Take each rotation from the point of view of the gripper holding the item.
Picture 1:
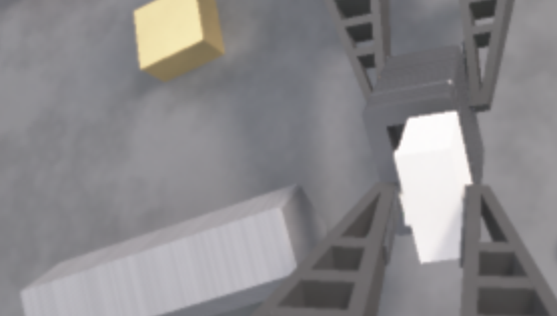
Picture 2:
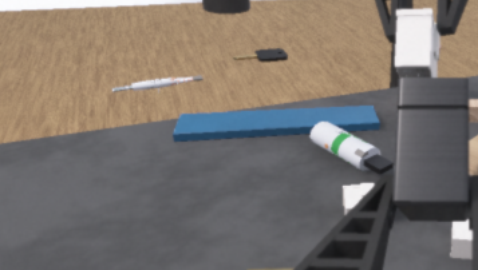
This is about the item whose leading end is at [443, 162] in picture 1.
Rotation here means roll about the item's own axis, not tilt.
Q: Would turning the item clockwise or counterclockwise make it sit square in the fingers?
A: Clockwise
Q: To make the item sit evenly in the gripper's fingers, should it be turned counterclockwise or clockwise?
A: Clockwise
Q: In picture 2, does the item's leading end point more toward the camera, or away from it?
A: Toward
